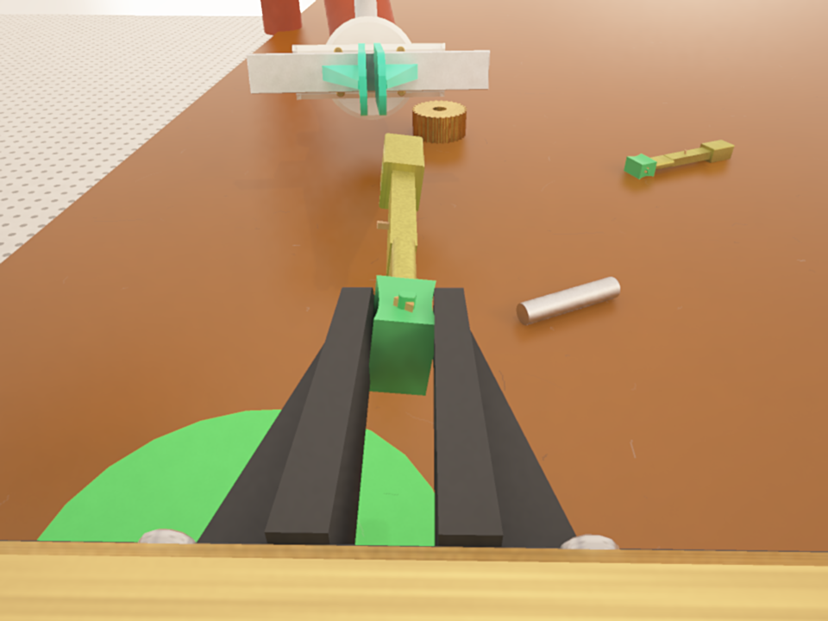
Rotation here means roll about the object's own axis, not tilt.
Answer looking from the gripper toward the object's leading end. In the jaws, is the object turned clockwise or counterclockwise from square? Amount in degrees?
8° clockwise
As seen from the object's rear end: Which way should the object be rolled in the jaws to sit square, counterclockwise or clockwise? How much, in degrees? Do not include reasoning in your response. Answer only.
8° counterclockwise
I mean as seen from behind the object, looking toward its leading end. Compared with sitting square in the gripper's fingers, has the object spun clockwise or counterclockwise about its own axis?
Clockwise
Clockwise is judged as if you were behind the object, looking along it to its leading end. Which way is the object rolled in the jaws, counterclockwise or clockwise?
Clockwise
